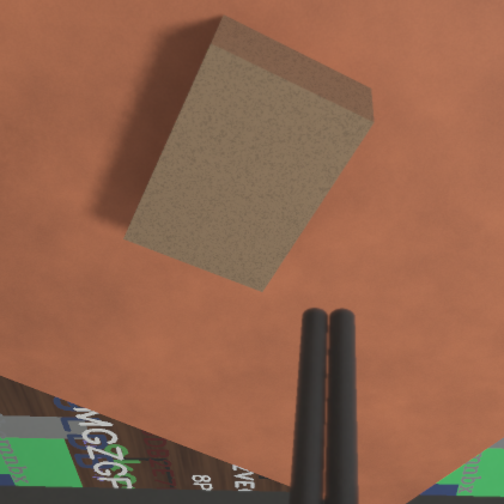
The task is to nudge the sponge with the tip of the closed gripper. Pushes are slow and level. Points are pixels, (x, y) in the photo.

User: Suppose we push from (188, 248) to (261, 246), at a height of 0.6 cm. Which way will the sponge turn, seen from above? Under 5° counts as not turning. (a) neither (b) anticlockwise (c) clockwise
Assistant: b
